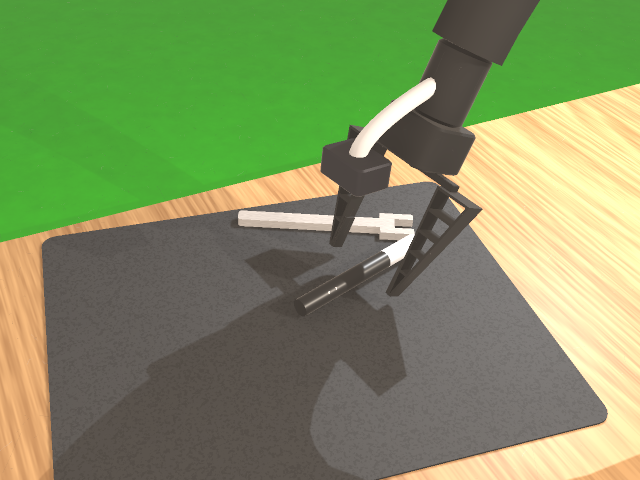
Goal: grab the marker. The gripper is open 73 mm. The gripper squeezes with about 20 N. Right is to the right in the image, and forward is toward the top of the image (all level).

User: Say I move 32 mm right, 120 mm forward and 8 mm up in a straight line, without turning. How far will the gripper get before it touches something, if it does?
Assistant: About 55 mm
